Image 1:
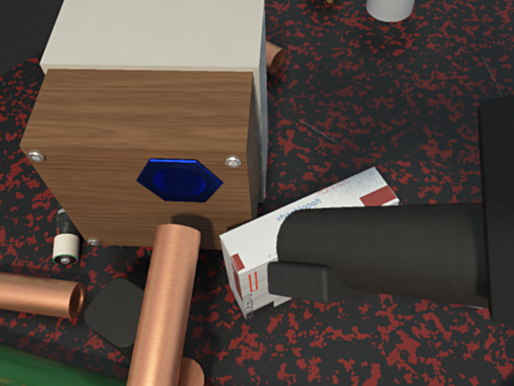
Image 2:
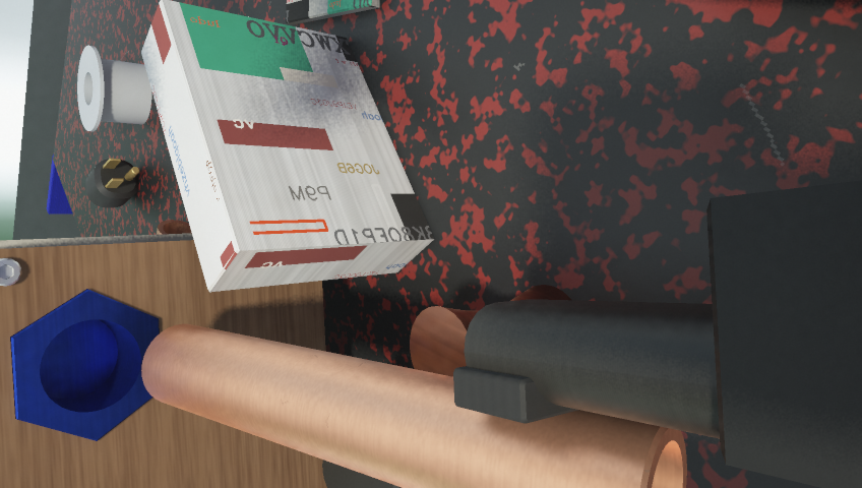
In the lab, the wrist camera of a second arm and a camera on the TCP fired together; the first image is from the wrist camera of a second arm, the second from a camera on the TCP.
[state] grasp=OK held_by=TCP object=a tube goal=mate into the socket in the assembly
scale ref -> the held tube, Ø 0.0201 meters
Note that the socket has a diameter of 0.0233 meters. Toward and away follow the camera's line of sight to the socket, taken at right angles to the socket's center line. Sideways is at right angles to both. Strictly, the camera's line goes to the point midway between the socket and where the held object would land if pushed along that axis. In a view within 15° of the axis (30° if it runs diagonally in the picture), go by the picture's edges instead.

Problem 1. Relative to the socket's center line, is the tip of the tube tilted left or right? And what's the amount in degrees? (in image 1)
1° right
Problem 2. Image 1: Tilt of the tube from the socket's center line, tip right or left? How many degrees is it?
1° right
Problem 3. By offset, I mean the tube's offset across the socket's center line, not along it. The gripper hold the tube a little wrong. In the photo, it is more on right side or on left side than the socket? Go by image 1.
Right side
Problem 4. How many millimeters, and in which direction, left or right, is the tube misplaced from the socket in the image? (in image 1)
3.3 mm, right
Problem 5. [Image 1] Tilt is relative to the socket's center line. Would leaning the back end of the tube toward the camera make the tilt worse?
No
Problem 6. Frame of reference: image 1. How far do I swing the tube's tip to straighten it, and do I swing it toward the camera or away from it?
10°, away from the camera
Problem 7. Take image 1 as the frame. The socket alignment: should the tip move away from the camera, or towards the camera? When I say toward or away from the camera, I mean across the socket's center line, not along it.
Towards
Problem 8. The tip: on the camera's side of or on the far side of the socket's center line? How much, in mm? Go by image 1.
15.8 mm to the far side
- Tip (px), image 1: [179, 231]
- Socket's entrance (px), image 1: [179, 183]
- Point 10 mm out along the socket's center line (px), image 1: [176, 202]
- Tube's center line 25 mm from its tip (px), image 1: [169, 286]
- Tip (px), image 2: [180, 363]
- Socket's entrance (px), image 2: [92, 365]
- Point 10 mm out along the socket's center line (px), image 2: [104, 370]
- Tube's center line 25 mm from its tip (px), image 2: [240, 380]
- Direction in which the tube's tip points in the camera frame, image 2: [-0.79, -0.03, 0.61]
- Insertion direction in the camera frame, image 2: [-0.67, 0.02, 0.74]
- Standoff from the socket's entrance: 15.6 mm
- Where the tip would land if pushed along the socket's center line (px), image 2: [158, 356]
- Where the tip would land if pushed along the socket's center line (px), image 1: [183, 201]
